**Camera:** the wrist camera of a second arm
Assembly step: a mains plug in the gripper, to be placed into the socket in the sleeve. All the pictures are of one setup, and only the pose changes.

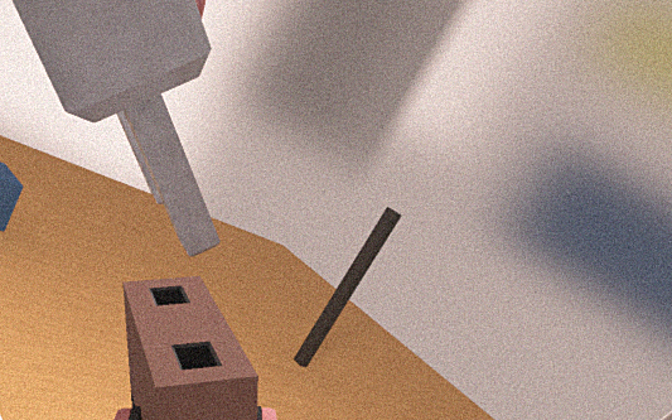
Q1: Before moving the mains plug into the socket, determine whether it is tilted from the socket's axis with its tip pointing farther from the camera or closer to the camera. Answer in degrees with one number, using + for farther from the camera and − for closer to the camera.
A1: +5.0
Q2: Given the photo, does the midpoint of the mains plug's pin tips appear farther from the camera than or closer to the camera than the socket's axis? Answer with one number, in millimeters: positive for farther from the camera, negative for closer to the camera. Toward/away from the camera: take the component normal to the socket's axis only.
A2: -3
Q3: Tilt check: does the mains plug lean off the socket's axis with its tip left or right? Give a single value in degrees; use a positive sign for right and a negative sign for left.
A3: +20.4
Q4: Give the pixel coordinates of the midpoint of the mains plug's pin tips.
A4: [182, 217]
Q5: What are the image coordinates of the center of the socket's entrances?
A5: [181, 322]

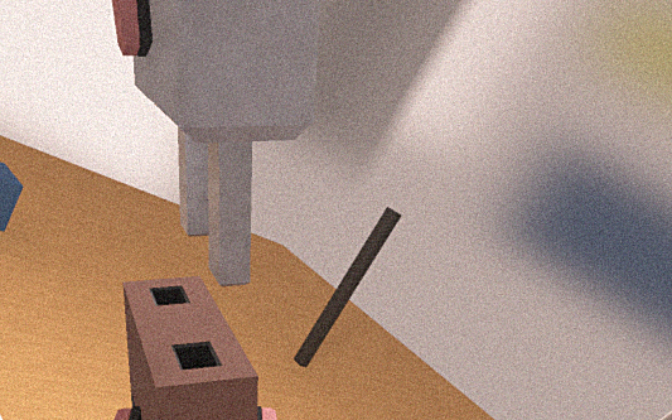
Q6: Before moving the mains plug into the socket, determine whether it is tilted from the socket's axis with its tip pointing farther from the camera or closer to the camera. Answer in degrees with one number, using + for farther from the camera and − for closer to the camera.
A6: -0.3
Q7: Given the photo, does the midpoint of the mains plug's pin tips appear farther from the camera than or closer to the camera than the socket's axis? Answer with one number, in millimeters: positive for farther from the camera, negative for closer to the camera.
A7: +3
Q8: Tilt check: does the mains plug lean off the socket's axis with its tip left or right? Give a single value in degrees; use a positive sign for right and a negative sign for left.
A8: -0.3
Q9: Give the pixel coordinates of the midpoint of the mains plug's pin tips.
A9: [211, 253]
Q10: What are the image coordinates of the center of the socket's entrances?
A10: [181, 322]

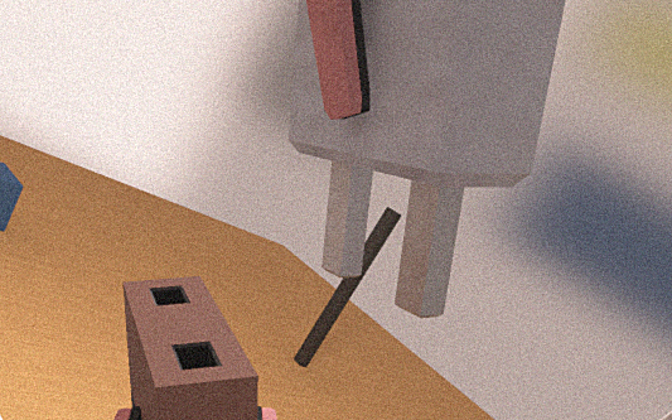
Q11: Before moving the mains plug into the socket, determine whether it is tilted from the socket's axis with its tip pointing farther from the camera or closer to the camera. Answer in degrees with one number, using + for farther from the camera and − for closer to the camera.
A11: -5.8
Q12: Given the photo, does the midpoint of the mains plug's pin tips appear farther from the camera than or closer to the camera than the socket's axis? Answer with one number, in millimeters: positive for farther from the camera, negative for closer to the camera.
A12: +12
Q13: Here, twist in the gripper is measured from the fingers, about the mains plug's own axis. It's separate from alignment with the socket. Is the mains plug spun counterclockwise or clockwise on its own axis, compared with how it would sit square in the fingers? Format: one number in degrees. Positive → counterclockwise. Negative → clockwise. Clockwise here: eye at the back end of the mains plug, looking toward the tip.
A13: -7.8
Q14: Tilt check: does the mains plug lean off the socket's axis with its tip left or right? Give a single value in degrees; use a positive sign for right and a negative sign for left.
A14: -2.3
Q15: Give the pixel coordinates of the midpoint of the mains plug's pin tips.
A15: [376, 291]
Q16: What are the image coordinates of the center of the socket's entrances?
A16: [181, 322]

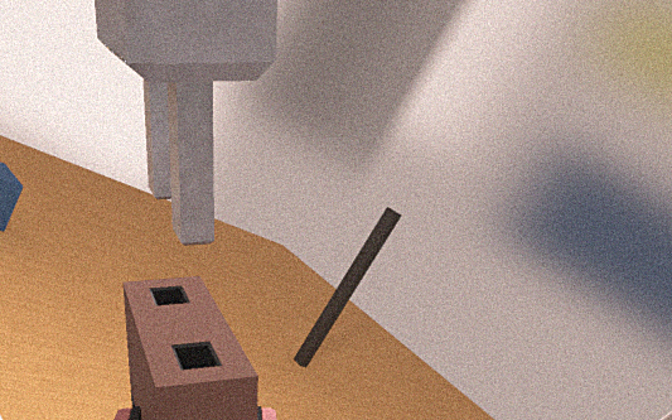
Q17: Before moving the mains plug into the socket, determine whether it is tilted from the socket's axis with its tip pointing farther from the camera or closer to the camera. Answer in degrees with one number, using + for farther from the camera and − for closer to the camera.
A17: 0.0
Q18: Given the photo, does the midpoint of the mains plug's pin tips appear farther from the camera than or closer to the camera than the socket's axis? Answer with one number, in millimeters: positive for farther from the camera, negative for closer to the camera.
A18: 0
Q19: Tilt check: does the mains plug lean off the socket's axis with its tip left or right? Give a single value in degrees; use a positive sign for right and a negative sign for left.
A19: 0.0
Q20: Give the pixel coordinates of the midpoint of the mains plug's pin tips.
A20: [177, 214]
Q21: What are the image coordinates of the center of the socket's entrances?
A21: [181, 322]

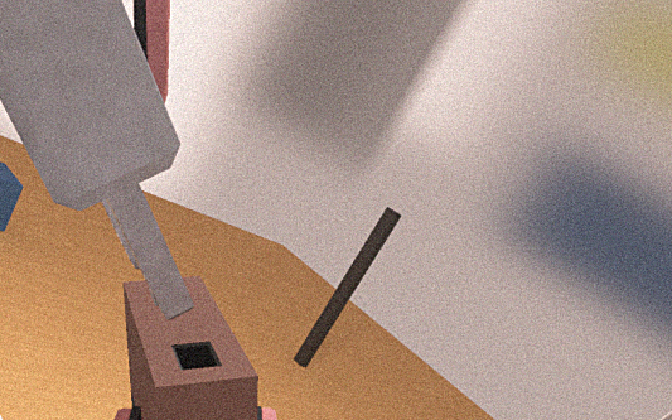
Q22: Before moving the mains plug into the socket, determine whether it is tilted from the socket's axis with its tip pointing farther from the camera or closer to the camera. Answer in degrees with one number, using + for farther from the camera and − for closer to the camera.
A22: +2.8
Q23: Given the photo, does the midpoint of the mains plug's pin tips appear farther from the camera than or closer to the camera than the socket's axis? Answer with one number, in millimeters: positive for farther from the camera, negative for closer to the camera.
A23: +2
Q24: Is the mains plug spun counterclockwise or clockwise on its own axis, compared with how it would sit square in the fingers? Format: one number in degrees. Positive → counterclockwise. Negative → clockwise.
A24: +16.4
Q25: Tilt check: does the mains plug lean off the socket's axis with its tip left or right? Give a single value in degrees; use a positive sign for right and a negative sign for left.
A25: +21.2
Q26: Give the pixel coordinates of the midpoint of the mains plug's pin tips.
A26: [159, 281]
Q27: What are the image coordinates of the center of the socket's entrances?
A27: [181, 322]
